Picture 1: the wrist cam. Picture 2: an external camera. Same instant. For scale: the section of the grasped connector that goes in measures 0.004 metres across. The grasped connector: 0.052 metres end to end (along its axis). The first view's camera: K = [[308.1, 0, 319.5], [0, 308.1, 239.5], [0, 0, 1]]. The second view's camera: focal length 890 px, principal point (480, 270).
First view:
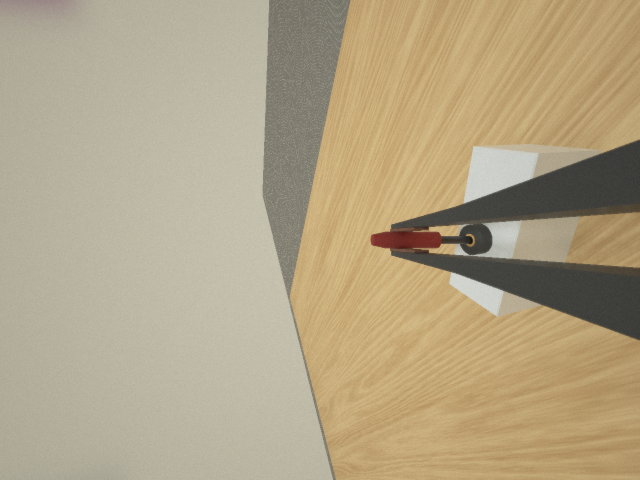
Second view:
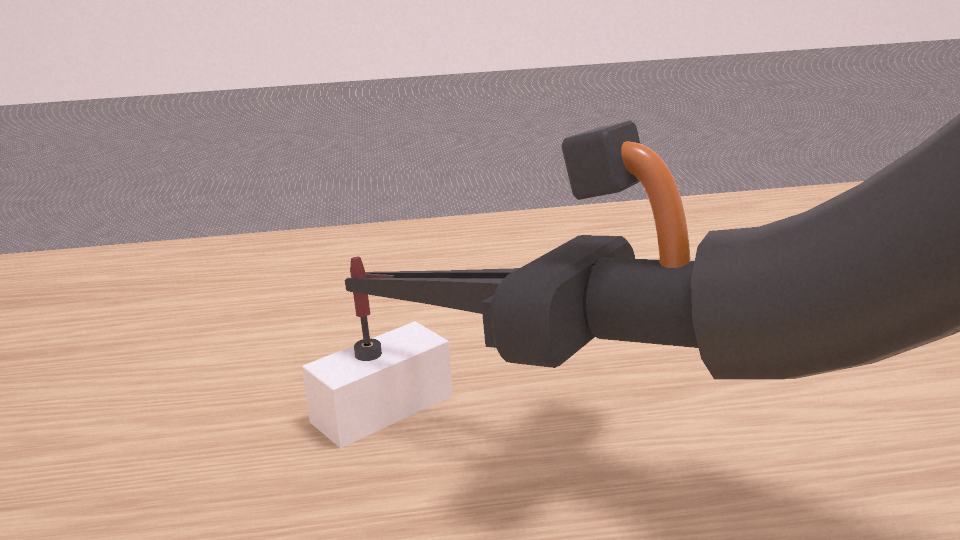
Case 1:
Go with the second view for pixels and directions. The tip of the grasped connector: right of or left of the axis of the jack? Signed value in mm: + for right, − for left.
0

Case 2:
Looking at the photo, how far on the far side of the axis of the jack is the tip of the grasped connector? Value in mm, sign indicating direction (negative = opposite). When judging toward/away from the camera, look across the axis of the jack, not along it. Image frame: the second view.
0

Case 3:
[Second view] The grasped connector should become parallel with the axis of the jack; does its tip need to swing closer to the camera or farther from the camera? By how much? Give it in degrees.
farther, 10.3°

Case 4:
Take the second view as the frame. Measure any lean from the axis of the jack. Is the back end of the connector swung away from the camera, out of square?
Yes
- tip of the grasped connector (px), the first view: (469, 240)
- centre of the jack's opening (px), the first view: (469, 240)
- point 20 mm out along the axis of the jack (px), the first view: (437, 245)
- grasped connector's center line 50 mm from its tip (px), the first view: (376, 240)
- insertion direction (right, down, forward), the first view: [0.95, -0.12, 0.30]
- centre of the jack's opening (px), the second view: (367, 344)
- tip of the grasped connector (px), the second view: (367, 343)
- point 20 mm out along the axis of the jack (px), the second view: (363, 314)
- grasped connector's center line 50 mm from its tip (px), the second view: (356, 261)
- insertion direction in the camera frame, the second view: [0.04, 0.91, 0.41]
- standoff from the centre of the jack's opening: 0 mm
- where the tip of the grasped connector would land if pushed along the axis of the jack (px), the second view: (367, 344)
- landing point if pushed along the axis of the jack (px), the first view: (469, 239)

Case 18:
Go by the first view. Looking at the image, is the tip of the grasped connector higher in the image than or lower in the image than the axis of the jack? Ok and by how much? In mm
0 mm
